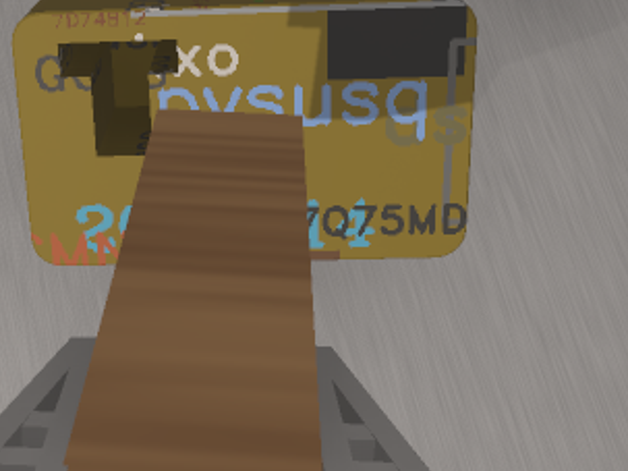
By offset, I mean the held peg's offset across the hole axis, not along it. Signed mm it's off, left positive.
-17.7 mm

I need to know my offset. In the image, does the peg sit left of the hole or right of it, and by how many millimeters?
Right of it, 17.7 mm

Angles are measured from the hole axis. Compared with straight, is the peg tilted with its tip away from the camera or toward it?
It's tilted with its tip toward the camera.

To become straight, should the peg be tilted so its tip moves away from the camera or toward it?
It should be tilted so its tip moves away from the camera.

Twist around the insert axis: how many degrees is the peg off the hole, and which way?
4°, clockwise

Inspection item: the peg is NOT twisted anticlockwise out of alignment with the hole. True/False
True
